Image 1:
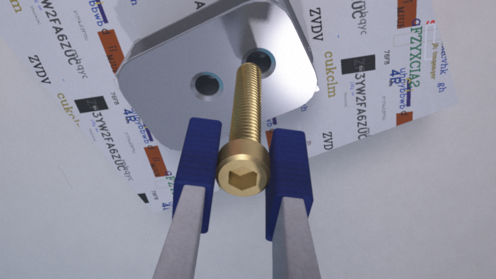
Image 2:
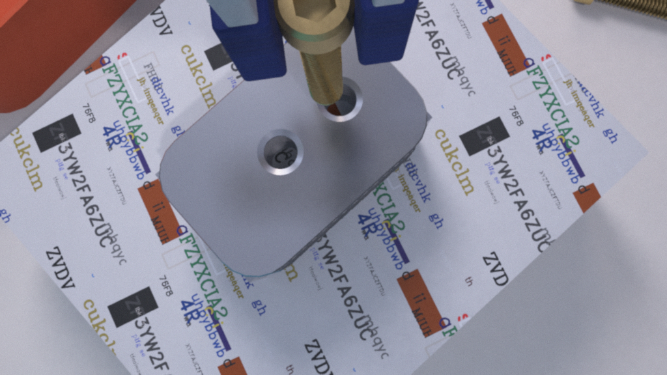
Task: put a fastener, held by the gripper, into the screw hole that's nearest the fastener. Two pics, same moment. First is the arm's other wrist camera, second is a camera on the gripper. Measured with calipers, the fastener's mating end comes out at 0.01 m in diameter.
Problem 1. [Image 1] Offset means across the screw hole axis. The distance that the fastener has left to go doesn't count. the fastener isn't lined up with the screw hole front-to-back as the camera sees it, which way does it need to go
back, away from the camera
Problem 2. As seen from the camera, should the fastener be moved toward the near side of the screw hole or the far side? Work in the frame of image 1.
far
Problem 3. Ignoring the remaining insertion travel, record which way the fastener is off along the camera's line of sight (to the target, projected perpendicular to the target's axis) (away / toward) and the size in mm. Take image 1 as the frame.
Toward, 1.0 mm
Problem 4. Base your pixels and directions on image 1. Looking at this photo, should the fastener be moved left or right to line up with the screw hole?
It should be moved right.
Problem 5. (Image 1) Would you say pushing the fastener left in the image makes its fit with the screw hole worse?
Yes
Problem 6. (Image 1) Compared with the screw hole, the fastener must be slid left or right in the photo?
Right
